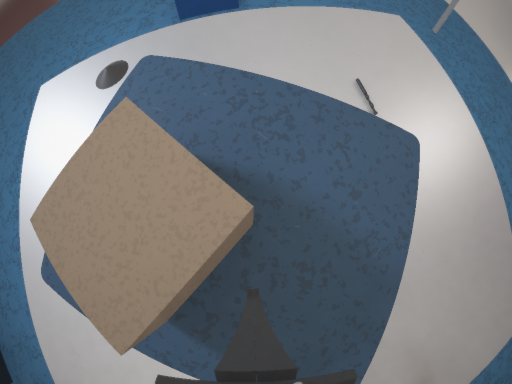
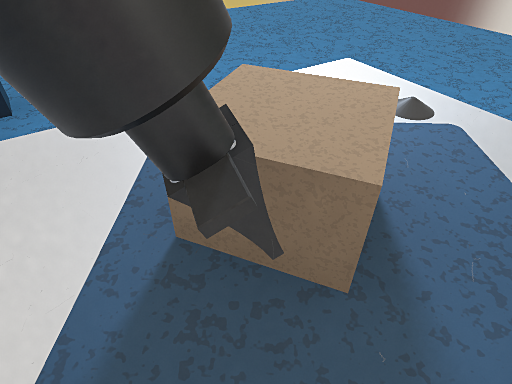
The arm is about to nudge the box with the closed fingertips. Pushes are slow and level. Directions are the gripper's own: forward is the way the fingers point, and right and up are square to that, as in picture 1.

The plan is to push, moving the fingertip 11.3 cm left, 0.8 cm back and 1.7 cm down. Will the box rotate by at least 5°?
Yes
